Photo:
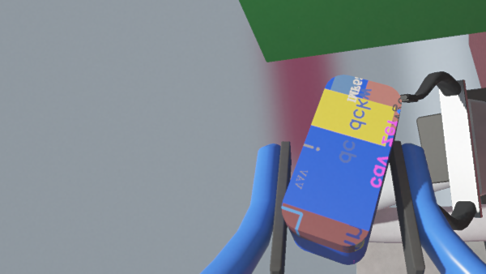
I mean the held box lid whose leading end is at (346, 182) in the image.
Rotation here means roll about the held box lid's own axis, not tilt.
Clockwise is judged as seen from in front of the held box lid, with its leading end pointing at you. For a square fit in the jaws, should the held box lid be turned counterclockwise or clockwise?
Clockwise

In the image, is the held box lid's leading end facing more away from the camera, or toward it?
Away
